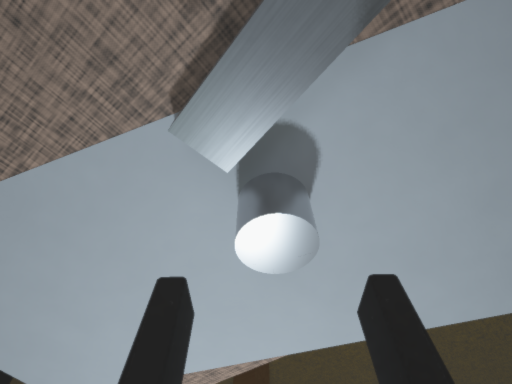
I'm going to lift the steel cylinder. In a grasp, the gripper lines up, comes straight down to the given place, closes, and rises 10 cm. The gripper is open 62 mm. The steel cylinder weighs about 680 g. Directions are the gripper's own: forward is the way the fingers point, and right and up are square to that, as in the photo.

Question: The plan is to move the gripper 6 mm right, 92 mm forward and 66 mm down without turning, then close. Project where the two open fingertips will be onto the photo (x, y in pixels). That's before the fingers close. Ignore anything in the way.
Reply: (232, 244) and (315, 242)

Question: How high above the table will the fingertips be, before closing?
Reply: 11 mm

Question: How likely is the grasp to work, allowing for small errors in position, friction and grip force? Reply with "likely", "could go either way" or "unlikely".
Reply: unlikely

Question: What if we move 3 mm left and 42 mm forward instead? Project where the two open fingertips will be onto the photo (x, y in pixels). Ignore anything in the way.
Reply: (200, 219) and (329, 218)

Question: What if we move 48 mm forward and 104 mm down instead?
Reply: (223, 327) and (312, 326)

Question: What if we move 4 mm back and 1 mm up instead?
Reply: (189, 304) and (365, 302)

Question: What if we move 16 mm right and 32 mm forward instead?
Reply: (238, 234) and (375, 232)
